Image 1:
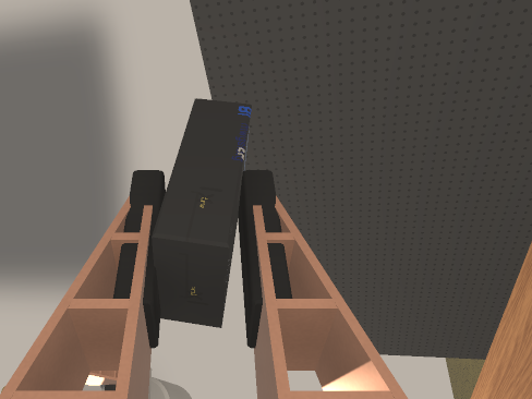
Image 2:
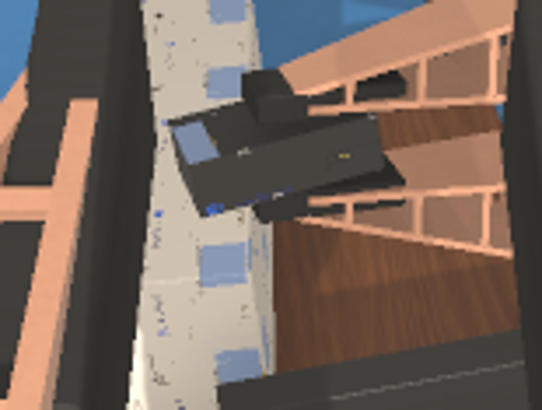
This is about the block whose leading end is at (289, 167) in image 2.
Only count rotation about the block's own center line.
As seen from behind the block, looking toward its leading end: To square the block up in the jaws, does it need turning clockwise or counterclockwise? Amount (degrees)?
9 degrees counterclockwise
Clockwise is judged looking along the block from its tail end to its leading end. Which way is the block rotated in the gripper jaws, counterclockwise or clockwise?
Clockwise
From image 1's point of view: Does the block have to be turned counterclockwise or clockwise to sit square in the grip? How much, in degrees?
9 degrees counterclockwise
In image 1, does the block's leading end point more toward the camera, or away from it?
Away
